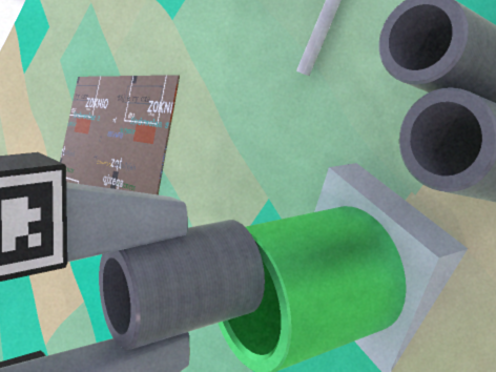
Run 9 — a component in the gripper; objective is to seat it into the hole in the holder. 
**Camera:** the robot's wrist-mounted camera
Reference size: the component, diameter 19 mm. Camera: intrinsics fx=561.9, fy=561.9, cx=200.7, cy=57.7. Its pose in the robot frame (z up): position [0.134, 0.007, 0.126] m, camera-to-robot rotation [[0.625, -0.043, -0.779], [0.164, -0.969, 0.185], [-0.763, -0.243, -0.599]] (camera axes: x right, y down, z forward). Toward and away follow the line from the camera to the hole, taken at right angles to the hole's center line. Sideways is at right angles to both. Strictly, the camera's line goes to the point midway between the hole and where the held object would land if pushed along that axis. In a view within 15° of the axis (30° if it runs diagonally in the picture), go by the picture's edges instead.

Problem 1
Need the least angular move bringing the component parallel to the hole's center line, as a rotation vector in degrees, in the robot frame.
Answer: [0, 1, 0]
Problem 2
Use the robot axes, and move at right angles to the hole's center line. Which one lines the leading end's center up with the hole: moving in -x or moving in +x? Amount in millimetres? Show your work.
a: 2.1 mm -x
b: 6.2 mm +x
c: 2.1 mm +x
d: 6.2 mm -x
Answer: Move down in the image ≈ 6.8 mm, along [0.41, -0.90, -0.18]
Move away from the camera ≈ 0.8 mm, along [-0.91, -0.37, -0.21]
x: 6.8 × 0.41 + 0.8 × -0.91 = 2.1 mm
So: c
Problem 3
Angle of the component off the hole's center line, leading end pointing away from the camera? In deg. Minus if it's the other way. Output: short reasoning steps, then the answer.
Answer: Leading end at (237, 265)
20 mm back along its center line: (152, 286)
If it were straight, that would be at (152, 286)
The difference has a component of 0.4 px away from the camera
At about 2.18 px/mm, that's 0.4 / 2.18 = 0.2 mm
Its tail end leans asin(0.2 / 20) = 1° that way, so its leading end points toward the camera
So: -1
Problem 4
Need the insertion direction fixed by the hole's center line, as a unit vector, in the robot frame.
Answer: [0.12, 0.25, -0.96]
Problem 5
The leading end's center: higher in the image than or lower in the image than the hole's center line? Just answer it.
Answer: Higher
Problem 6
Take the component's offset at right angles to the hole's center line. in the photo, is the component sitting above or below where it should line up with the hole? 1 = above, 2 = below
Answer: 1
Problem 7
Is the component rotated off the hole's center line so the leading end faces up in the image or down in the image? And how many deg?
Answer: 0 degrees
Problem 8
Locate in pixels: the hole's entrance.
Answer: (244, 299)
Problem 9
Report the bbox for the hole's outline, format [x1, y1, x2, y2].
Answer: [216, 245, 278, 356]
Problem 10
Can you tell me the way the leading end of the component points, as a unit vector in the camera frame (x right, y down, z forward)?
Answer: [0.86, -0.01, 0.52]
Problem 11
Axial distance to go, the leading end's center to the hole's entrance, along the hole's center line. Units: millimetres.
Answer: 0.2 mm
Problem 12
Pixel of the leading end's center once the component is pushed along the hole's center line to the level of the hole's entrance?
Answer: (238, 265)
